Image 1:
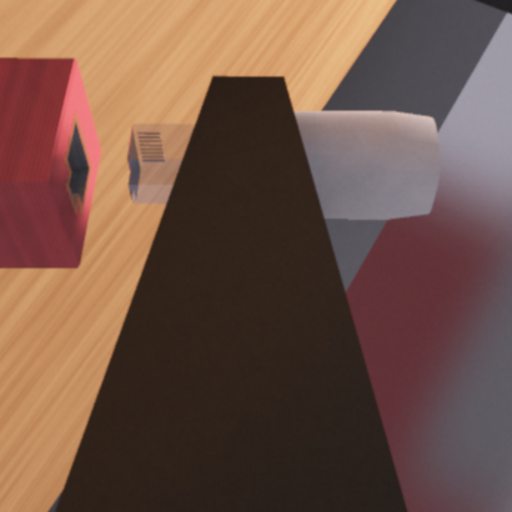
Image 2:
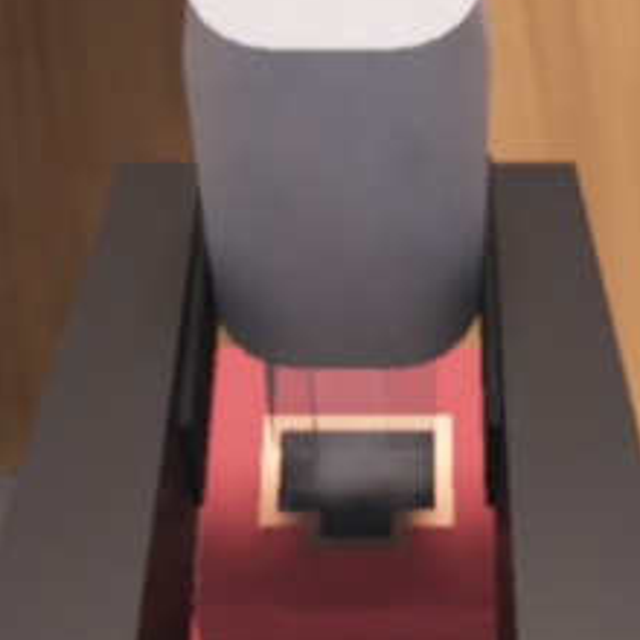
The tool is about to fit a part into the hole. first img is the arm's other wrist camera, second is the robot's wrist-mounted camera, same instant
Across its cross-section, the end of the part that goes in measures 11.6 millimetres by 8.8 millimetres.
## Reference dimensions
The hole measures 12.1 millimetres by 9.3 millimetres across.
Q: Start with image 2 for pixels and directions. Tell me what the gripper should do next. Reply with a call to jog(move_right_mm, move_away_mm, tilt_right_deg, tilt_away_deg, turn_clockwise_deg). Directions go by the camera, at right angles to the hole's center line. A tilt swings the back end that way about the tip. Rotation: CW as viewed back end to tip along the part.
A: jog(0.0, 0.0, 0, 0, 0)
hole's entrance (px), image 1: [78, 163]
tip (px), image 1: [134, 164]
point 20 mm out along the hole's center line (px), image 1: [209, 164]
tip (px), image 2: [354, 410]
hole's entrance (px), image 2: [357, 469]
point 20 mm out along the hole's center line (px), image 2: [348, 320]
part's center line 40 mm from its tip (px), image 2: [337, 35]
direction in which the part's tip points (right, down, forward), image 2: [0.00, 0.67, 0.74]
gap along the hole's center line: 8.5 mm
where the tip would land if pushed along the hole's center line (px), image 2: [357, 469]
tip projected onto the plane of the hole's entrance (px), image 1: [78, 164]
